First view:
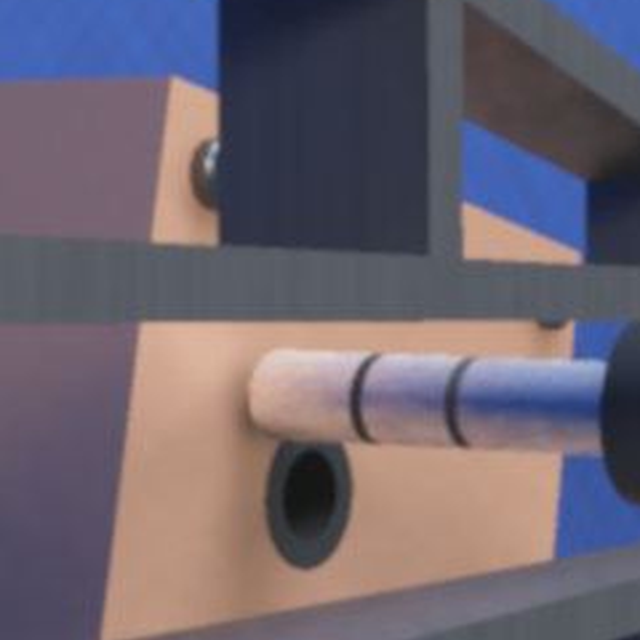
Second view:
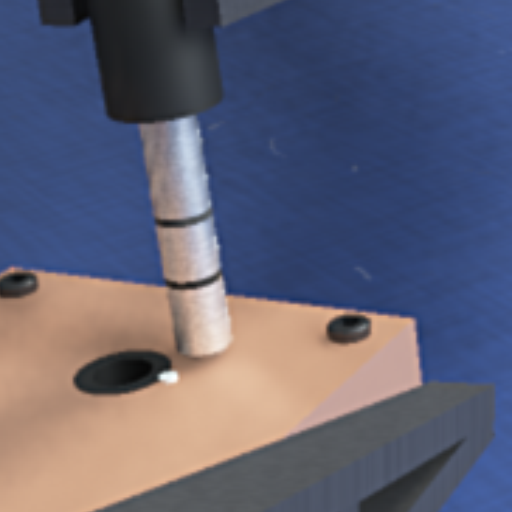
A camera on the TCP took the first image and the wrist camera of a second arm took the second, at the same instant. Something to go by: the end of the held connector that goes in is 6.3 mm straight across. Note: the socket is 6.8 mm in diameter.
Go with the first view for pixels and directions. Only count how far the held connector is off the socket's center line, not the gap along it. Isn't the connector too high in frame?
Yes

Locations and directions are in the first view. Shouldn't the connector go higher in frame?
No

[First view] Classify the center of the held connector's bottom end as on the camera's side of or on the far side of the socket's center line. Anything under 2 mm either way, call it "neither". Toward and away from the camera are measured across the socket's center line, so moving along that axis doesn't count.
camera's side

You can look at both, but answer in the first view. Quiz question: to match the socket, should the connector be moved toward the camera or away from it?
Away from it

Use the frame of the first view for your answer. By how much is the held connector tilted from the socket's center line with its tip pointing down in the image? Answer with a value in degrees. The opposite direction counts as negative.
-1

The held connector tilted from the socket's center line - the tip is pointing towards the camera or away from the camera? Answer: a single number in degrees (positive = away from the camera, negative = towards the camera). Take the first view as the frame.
0
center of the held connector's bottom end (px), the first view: (266, 394)
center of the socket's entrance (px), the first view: (309, 495)
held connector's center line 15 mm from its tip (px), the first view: (449, 402)
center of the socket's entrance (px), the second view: (122, 372)
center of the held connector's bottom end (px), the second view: (205, 350)
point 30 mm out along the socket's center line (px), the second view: (83, 123)
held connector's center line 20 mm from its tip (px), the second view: (178, 188)
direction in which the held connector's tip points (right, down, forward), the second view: [0.10, 0.95, 0.28]
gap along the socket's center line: 0.2 mm
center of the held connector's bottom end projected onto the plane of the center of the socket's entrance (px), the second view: (205, 352)
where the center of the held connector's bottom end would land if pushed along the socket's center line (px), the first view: (263, 394)

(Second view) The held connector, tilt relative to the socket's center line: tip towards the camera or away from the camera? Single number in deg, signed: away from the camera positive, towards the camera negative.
-1

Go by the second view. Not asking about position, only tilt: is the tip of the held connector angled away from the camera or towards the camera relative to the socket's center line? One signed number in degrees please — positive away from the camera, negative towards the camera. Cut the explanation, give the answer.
-1
